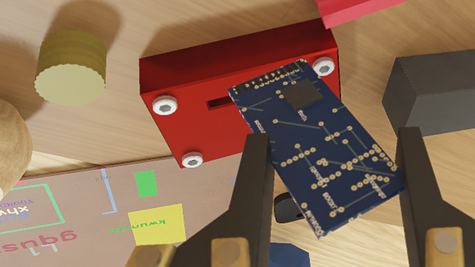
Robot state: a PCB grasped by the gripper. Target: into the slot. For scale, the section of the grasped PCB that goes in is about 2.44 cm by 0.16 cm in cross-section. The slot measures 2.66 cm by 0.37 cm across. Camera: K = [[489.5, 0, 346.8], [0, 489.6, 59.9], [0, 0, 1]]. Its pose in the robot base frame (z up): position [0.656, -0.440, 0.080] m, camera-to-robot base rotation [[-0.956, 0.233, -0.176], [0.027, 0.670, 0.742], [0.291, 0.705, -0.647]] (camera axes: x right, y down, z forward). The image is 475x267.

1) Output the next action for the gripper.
Swing the PCB's tail end 15° to the left and 7° further from the camera, pivoting on its tip. Turn it 2° anticlockwise, as seen from its tail end. Move the PCB 6.0 mm to the left and 13.2 mm further from the camera. Then slide it straight in.

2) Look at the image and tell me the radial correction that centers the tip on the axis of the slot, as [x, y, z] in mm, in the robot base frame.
[6.2, 13.2, 0.0]

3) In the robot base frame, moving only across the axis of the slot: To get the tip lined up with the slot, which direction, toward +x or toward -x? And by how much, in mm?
6.2 mm +x

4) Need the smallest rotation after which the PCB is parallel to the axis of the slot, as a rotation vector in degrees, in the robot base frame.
[-7, 15, 0]

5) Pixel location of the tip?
(266, 74)

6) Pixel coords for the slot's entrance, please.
(251, 95)

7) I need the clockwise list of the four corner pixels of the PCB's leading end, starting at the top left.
(226, 88), (303, 57), (303, 61), (228, 92)

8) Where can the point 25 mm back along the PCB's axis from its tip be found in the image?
(306, 128)

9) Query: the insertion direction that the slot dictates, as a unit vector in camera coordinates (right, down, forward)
[-0.29, -0.71, 0.65]

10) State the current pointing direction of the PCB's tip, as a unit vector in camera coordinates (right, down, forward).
[-0.52, -0.54, 0.67]

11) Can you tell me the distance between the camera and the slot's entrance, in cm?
15.9 cm

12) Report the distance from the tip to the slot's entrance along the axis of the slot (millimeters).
4.7

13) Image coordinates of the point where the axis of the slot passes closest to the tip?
(253, 106)

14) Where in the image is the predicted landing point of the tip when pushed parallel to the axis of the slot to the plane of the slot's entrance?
(263, 63)
